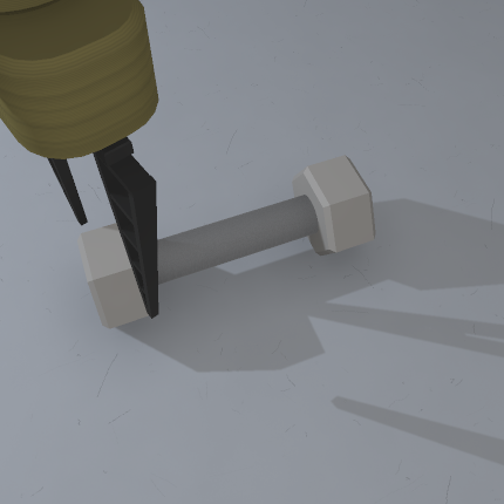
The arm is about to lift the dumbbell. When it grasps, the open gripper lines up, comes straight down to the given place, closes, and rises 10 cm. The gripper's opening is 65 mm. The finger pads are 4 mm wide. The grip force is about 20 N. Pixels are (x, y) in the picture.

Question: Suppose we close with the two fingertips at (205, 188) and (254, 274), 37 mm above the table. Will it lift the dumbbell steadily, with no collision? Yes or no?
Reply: No
